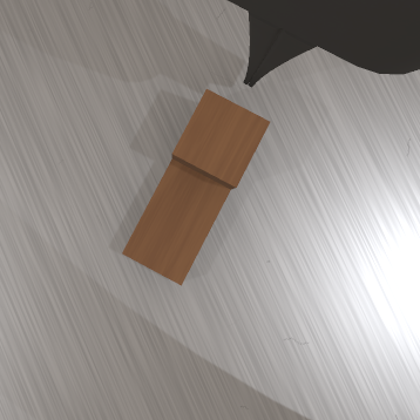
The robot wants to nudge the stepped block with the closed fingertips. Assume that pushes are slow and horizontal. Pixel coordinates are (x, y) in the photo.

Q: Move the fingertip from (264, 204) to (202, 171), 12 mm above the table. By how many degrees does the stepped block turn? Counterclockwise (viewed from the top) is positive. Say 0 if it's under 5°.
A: 0
